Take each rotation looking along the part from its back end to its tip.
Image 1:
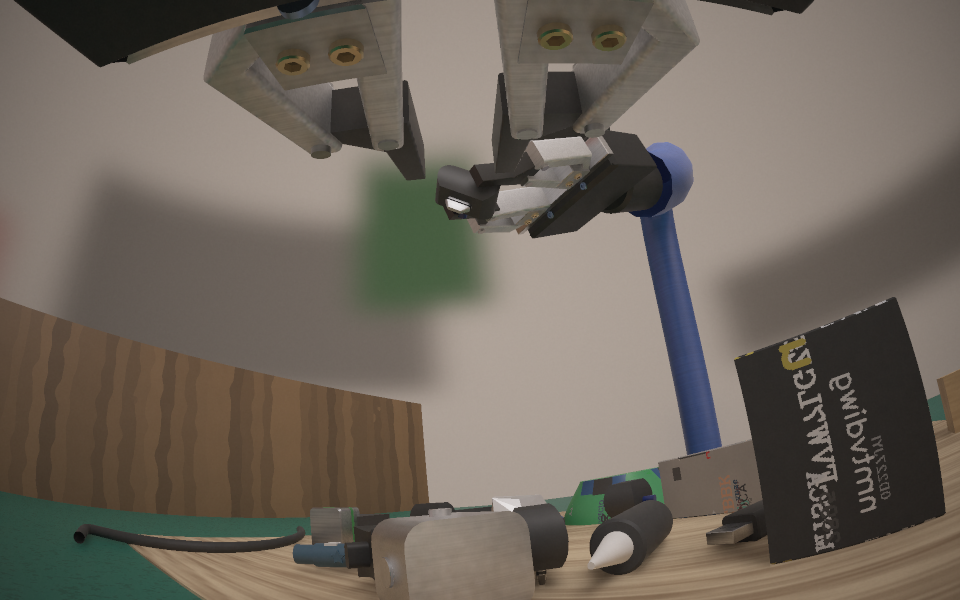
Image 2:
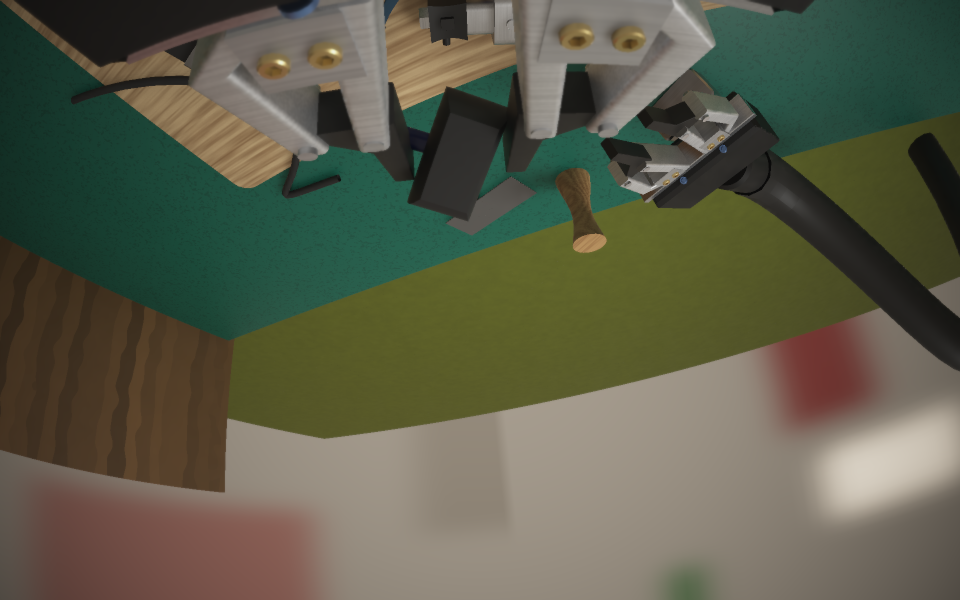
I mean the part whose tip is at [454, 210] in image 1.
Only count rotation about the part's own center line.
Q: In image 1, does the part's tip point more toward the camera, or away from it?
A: Toward
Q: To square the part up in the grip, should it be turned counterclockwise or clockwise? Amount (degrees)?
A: 23.6° counterclockwise
